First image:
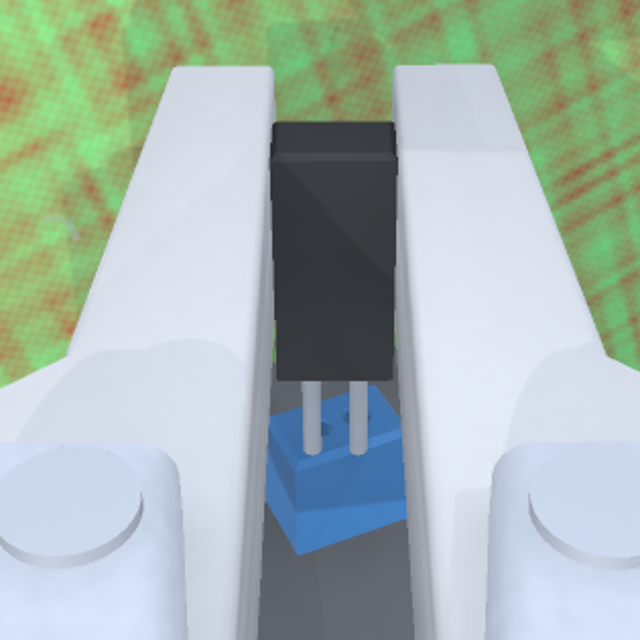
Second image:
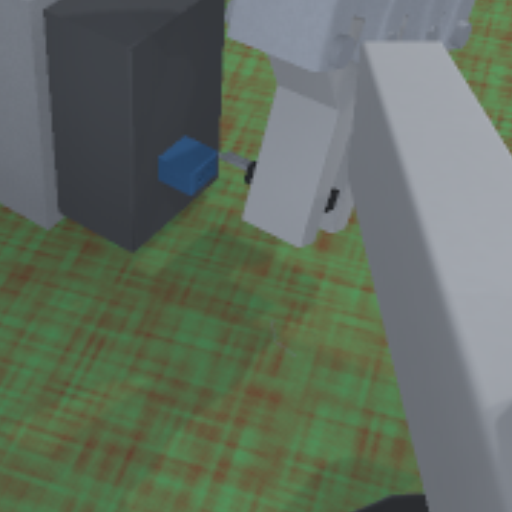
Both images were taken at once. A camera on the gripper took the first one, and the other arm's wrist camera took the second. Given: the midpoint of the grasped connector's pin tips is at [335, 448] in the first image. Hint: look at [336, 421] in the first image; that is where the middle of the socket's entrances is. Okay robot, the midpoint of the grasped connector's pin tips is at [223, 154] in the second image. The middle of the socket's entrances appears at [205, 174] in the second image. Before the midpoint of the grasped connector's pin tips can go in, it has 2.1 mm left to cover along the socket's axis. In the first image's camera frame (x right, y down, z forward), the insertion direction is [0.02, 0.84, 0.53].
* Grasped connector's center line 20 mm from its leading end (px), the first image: [333, 140]
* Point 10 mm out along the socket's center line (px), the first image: [336, 285]
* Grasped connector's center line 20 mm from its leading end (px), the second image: [327, 203]
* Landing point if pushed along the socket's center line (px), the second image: [213, 149]
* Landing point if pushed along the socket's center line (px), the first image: [335, 476]
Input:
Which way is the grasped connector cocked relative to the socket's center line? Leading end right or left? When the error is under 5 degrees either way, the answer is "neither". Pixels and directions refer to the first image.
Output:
neither
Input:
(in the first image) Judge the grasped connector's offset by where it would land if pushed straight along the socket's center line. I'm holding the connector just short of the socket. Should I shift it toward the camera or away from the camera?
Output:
I should shift it away from the camera.
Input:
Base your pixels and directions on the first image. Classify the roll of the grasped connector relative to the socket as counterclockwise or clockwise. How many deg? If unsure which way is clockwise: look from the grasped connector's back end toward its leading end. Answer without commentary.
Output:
Clockwise, 24.6 degrees
